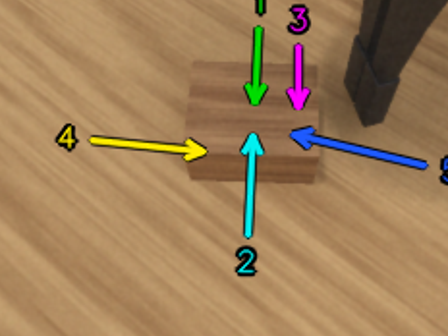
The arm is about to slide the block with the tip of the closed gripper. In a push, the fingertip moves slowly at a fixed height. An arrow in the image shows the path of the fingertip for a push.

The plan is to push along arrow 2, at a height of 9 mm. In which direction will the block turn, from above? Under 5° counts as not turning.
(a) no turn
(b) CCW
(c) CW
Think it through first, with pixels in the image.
The push goes from [248, 234] to [252, 136].
In the image, it goes mostly up.
The center of mass is at [253, 122].
The push's line passes through the center of mass.
Pushing up, through the center of mass, slides it with almost no turn.
Answer: a
